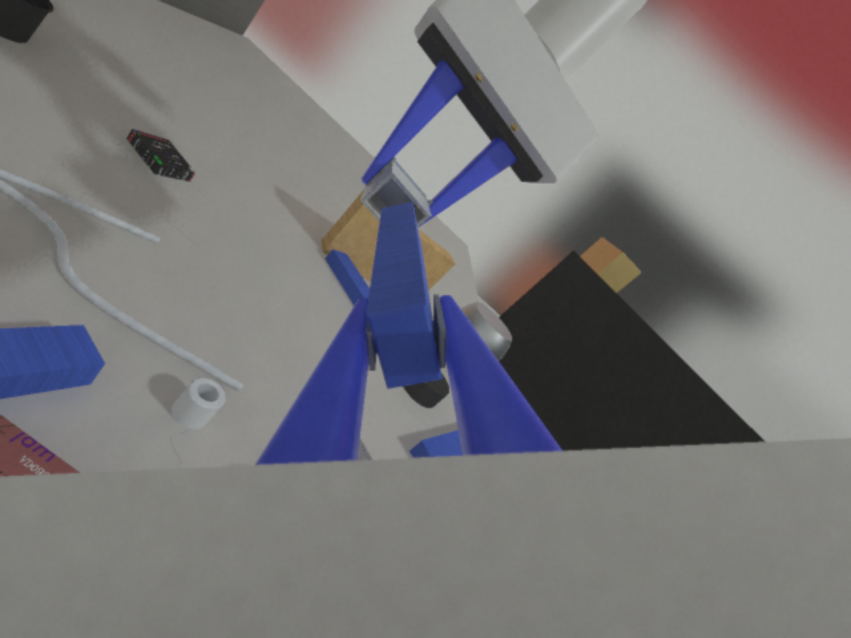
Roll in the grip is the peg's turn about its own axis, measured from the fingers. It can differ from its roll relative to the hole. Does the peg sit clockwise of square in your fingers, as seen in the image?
No

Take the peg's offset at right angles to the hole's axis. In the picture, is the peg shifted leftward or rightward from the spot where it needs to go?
It's shifted rightward.

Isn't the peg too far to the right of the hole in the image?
Yes

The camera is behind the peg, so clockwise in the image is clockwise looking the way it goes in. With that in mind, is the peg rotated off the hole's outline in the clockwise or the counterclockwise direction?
It's rotated off in the clockwise direction.

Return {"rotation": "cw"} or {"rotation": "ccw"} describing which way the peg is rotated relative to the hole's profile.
{"rotation": "cw"}

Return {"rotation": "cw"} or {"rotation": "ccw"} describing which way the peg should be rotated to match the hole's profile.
{"rotation": "ccw"}

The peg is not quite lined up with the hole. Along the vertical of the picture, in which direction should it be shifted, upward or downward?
Upward
